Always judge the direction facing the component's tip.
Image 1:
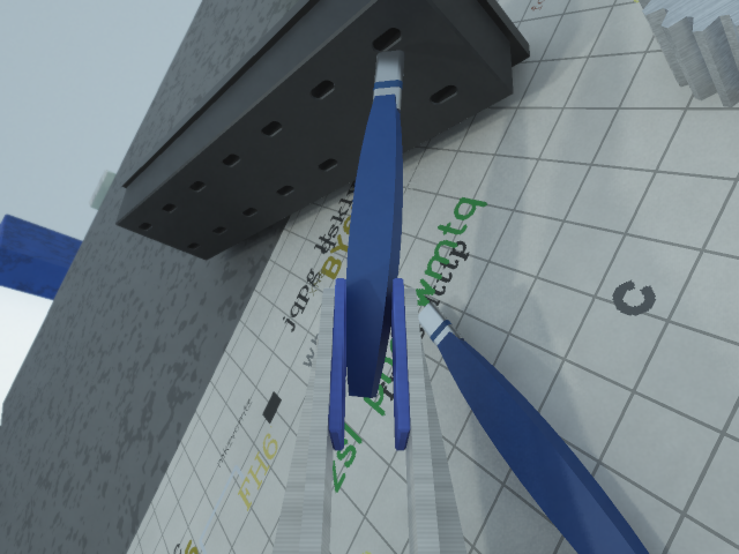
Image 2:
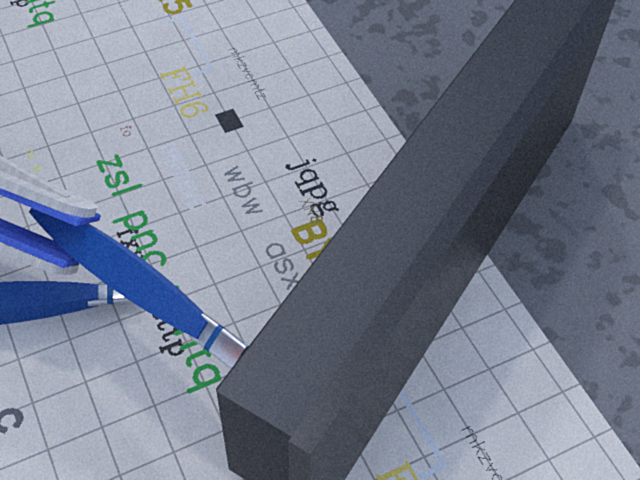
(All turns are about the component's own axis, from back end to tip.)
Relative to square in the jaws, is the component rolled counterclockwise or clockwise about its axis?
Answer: clockwise
